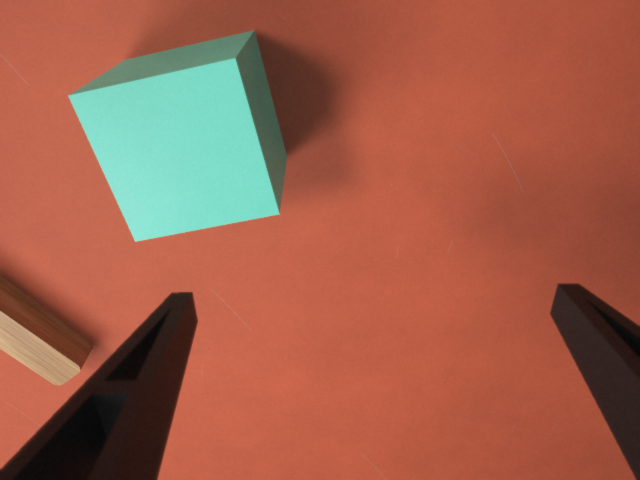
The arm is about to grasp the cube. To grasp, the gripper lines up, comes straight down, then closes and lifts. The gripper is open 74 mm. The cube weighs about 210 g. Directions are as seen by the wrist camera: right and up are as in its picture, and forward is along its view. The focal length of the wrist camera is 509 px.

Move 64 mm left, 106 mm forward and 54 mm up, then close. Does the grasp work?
Yes
